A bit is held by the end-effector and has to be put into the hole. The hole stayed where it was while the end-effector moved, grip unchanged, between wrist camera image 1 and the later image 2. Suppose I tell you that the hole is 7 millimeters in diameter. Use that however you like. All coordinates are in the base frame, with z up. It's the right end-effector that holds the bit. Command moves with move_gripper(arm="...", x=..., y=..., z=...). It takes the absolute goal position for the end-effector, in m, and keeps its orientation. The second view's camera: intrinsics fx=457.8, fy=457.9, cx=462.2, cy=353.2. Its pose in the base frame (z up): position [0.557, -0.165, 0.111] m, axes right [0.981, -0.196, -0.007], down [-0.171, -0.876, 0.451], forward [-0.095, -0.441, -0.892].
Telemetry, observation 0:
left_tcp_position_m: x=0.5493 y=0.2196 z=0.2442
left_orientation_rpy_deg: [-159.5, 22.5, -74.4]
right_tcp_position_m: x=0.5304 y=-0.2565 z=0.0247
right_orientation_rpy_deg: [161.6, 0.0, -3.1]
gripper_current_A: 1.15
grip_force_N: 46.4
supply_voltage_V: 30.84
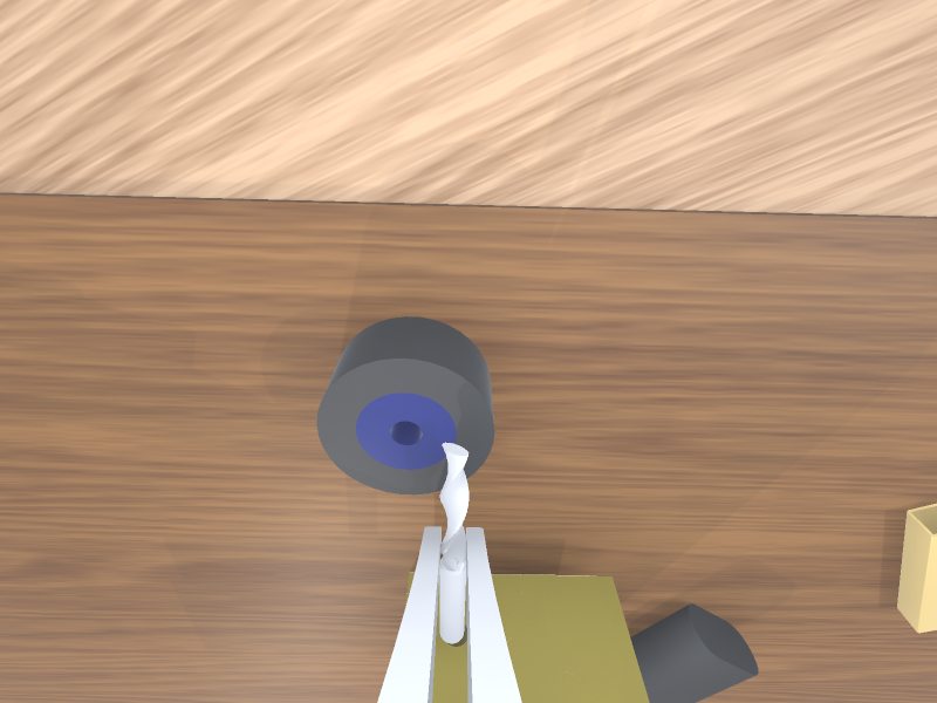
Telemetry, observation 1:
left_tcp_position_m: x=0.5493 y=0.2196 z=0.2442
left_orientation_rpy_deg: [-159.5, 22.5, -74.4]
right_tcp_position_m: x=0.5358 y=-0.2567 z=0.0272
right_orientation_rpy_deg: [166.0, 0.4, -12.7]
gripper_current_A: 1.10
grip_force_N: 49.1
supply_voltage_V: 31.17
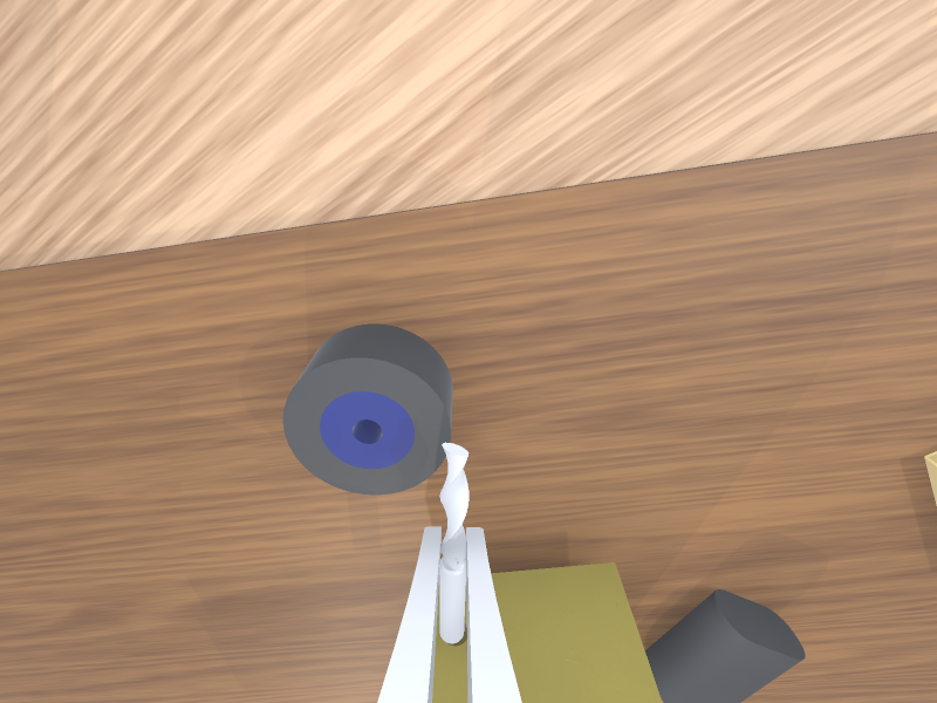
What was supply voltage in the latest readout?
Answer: 31.17 V
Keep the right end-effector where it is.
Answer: move_gripper(arm="right", x=0.5358, y=-0.2567, z=0.0272)
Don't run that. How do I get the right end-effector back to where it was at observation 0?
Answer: move_gripper(arm="right", x=0.5304, y=-0.2565, z=0.0247)
